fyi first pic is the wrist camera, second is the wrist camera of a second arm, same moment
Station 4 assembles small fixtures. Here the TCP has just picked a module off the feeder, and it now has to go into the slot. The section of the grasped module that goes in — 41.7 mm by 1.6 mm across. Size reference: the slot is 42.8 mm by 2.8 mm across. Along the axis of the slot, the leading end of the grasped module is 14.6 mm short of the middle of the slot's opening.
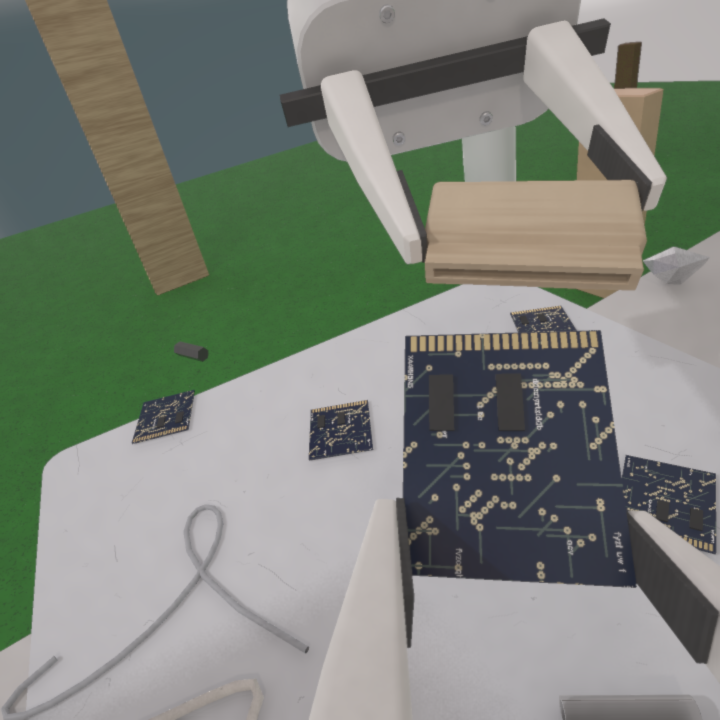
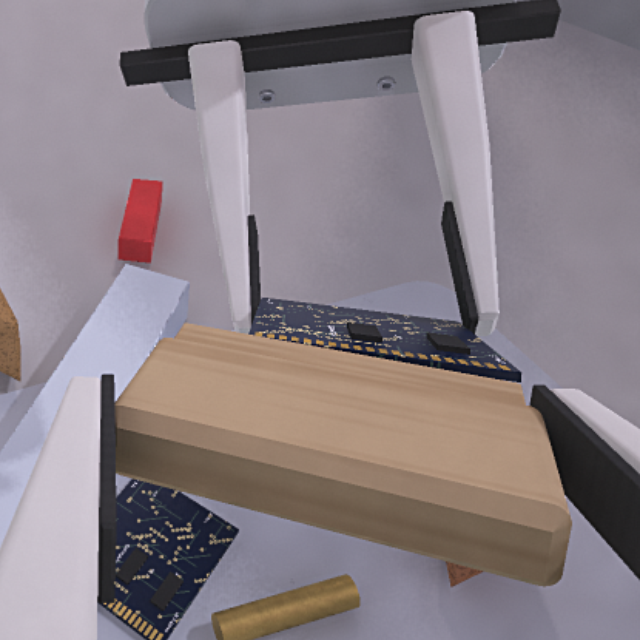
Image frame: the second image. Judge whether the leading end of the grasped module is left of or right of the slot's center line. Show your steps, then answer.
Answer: Leading end at (378, 358), slot at (337, 371)
Gap along the axis ≈ 14.6 mm
Pushed straight in, it lands at (373, 401)
Its miss has a component of 40.5 px right
Scale that way ≈ 7.38 px/mm
Offset = 40.5 / 7.38 = 5.5 mm
Answer: Right

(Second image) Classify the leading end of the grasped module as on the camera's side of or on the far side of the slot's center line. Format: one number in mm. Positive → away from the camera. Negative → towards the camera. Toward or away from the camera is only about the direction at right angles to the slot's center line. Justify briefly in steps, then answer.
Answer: The second image: leading end at (378, 358), slot at (337, 371)
The first image: leading end at (499, 334), slot at (527, 276)
Let g be the gap along the axis, d the offset away from the second image's camera, and s the offset to the right in the second image
s ≈ 5.5 mm
In the second image it looks 3.9 mm out along the axis: 0.45 g - 0.89 d + 0.04 s = 3.9
In the first image it looks 12.4 mm out along the axis: 0.7 g + 0.71 d - 0.03 s = 12.4
Solving: g = 14.6 mm, d = 3.3 mm
Answer: 3.3

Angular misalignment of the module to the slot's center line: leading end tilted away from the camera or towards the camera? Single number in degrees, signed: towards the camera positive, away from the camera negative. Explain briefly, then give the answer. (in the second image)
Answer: Leading end at (378, 358)
50 mm back along its center line: (356, 312)
If it were straight, that would be at (389, 258)
The difference has a component of 55.8 px away from the camera
At about 4.25 px/mm, that's 55.8 / 4.25 = 13.1 mm
Its rear end leans asin(13.1 / 50) = 15° that way, so its leading end points towards the camera
Answer: 15

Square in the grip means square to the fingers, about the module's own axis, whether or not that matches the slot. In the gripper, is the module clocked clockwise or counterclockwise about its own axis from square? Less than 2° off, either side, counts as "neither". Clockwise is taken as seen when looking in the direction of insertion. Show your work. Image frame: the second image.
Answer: Across its leading end, its midline runs from (248, 340) to (520, 377)
Square in the fingers, that would run from (248, 360) to (520, 355)
So it's rolled about 10° counterclockwise
Answer: Counterclockwise

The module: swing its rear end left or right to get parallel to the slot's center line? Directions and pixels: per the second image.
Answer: Right

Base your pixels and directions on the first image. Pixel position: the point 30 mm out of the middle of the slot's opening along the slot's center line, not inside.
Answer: (525, 384)

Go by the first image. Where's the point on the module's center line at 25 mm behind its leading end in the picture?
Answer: (506, 446)

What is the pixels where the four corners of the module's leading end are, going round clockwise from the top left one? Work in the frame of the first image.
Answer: (405, 335), (599, 329), (598, 332), (406, 338)

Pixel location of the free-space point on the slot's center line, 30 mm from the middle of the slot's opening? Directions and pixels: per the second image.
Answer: (353, 297)

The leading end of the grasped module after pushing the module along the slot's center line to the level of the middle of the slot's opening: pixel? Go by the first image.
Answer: (502, 286)
